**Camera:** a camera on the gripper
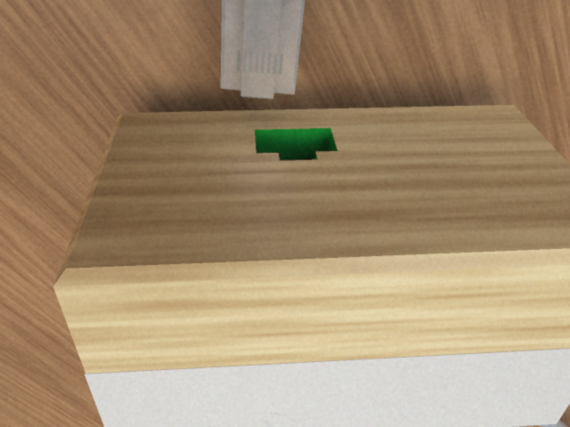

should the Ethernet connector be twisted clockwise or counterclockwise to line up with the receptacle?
counterclockwise

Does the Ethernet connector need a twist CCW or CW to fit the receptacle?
It needs a 4.1° twist CCW.

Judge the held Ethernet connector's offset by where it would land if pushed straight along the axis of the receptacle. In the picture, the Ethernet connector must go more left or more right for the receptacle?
More right

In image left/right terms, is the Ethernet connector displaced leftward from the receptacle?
Yes

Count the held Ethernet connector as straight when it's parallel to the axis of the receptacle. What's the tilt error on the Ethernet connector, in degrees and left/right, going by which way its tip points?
4.3° left

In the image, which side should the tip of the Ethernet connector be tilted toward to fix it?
Right

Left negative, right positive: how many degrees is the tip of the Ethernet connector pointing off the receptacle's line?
-4.3°

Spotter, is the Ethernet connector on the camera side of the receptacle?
No

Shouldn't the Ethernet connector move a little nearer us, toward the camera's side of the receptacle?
Yes

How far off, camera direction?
9.3 mm too far from the camera.
